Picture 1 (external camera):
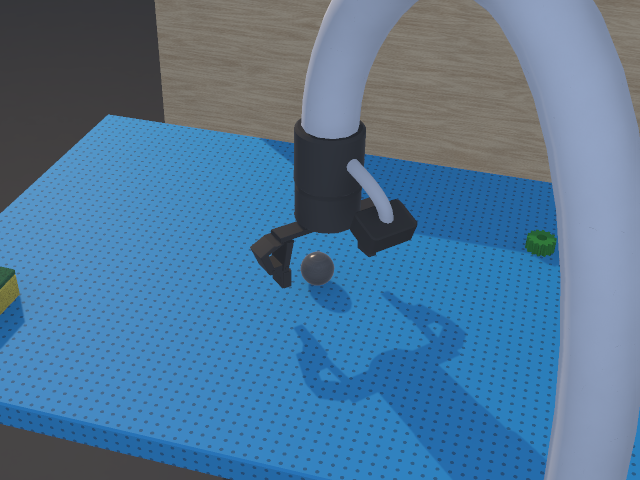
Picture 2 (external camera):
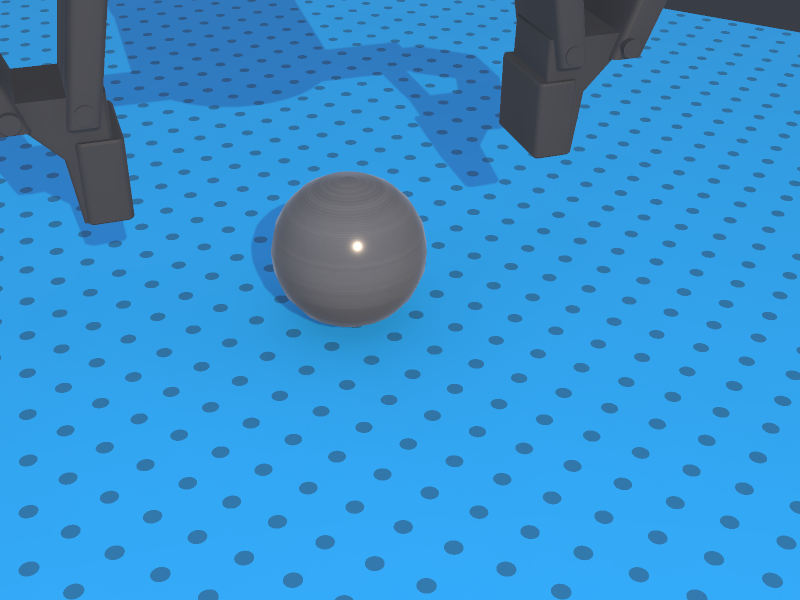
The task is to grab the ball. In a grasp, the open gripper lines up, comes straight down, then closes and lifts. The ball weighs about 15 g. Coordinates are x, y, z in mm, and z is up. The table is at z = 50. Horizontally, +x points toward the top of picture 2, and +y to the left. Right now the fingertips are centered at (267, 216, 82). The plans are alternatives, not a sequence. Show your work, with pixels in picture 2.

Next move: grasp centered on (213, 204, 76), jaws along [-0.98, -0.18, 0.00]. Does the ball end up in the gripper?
Open fingertips: (348, 202) and (430, 473)
Their height above the table: 26 mm
Way in: a finger hits the ball at (343, 173).
Answer: No

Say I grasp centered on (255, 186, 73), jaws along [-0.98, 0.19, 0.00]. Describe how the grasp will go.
Open fingertips: (421, 339) and (481, 138)
Their height above the table: 23 mm
Way in: clear.
The fingers overlap it by 7 mm from their tips.
They only catch its edge, so the first finger pushes it aside.
Answer: A finger catches its edge, and pushes it aside.

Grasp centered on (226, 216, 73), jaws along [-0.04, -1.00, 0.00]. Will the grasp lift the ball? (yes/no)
Open fingertips: (103, 285) and (551, 299)
Their height above the table: 23 mm
Way in: clear.
The fingers overlap it by 5 mm from their tips.
They only catch its edge, so the first finger pushes it aside.
Answer: no
